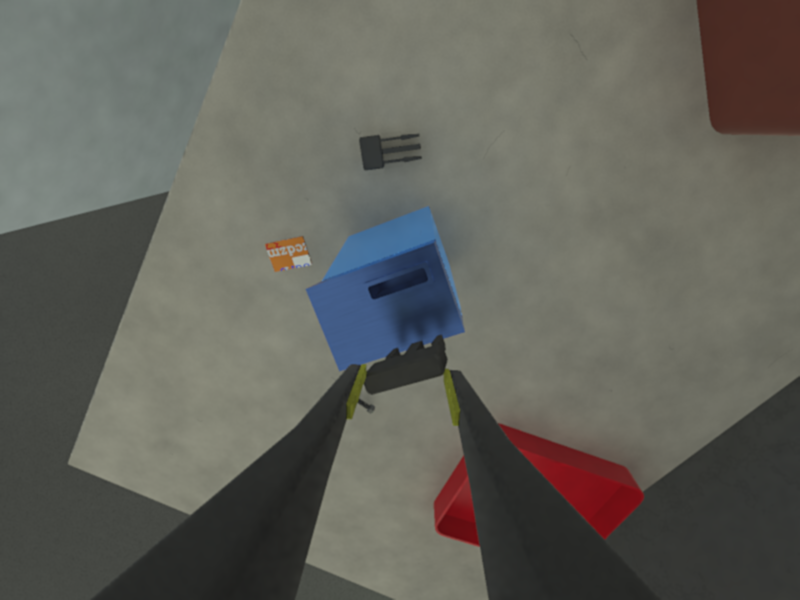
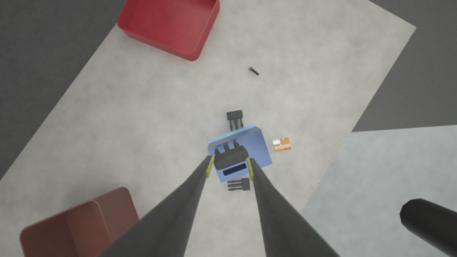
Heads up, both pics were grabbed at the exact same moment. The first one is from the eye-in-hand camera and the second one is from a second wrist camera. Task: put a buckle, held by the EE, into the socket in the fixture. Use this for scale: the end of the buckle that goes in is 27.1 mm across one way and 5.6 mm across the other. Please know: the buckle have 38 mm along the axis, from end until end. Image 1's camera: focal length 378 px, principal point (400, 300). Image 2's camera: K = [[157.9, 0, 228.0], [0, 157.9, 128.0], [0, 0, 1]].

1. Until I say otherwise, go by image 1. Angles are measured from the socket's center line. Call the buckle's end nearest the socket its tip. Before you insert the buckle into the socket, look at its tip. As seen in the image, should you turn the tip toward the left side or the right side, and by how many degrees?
The left side, 7 degrees
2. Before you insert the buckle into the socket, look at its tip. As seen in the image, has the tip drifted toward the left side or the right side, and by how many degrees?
The right side, 7 degrees
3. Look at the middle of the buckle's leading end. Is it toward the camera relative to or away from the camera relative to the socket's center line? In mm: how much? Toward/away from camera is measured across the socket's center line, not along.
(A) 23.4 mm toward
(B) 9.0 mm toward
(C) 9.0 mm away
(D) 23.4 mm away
D
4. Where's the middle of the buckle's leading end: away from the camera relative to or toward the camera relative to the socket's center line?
Away
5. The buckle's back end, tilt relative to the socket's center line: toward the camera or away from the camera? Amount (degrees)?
Toward, 1°
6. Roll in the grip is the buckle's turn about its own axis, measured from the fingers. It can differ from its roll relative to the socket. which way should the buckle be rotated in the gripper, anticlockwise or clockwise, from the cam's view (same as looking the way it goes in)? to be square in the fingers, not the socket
clockwise
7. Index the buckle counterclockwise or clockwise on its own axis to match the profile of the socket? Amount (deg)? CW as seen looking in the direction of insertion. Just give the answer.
0°
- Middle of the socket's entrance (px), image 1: (397, 284)
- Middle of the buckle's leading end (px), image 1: (418, 347)
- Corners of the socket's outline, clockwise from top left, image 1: (367, 287), (424, 267), (429, 280), (372, 300)
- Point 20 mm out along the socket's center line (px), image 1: (391, 292)
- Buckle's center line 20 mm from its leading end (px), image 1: (410, 360)
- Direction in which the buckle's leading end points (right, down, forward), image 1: [0.21, -0.15, 0.96]
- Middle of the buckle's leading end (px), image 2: (225, 146)
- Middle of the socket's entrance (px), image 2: (234, 169)
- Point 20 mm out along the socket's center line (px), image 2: (236, 177)
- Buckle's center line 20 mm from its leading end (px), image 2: (228, 153)
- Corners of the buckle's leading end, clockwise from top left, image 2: (214, 148), (235, 140), (236, 145), (216, 153)
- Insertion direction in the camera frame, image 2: [-0.05, -0.14, 0.99]
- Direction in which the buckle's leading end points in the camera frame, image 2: [-0.15, -0.19, 0.97]
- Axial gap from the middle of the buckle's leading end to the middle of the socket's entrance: 5.3 mm
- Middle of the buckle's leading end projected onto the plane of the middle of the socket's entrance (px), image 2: (225, 145)
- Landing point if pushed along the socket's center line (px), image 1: (419, 343)
